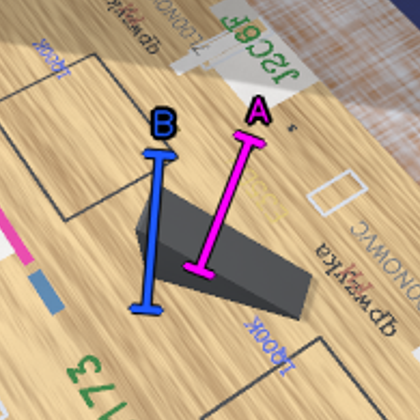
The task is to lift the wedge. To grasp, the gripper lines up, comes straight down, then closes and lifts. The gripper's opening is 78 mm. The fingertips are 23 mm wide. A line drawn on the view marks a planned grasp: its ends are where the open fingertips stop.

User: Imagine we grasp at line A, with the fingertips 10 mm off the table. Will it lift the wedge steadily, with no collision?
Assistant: No.
